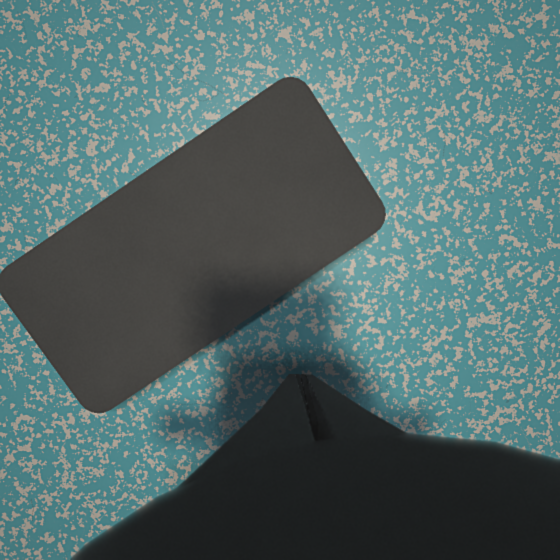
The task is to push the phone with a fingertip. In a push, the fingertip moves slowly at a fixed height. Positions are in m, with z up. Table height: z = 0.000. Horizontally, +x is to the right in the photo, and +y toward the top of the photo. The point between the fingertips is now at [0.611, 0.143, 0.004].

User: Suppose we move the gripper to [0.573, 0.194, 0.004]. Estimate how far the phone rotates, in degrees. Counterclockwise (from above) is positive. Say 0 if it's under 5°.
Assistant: 0
